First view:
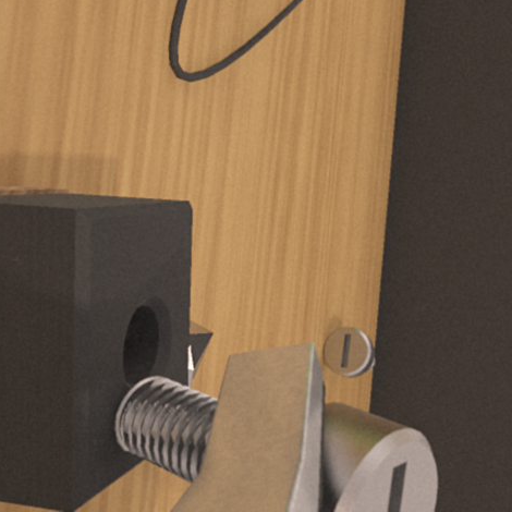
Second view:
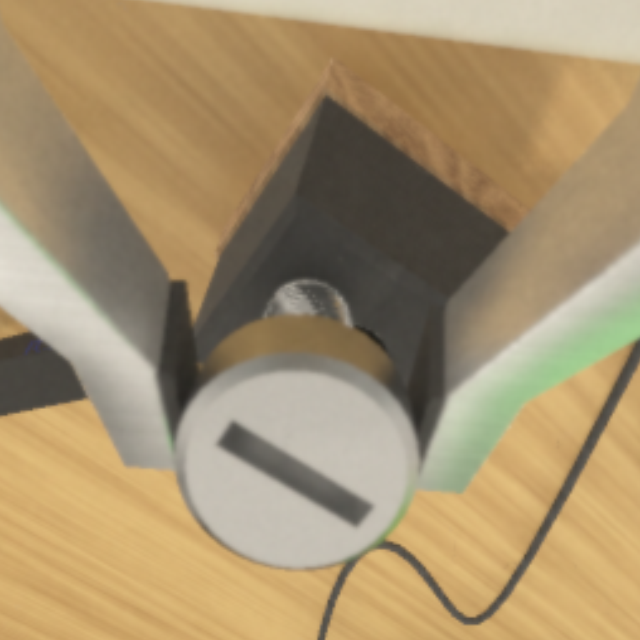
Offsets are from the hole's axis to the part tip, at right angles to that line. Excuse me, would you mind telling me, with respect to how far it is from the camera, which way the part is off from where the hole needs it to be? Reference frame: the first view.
Too near the camera
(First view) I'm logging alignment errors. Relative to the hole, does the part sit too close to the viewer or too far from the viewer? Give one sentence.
It sits too close to the viewer.
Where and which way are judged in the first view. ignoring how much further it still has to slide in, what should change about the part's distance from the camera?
make it farther
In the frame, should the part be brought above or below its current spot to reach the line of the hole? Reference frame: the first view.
Above
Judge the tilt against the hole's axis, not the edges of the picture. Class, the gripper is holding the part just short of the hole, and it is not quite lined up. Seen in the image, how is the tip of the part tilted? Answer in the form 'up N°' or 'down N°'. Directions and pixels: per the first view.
up 11.3°
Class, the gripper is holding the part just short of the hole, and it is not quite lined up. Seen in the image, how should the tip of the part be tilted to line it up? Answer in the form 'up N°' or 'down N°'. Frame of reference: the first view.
down 11.3°
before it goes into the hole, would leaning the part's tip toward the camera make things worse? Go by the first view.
no
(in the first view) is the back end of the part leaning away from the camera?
no
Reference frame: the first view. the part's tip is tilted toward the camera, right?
no
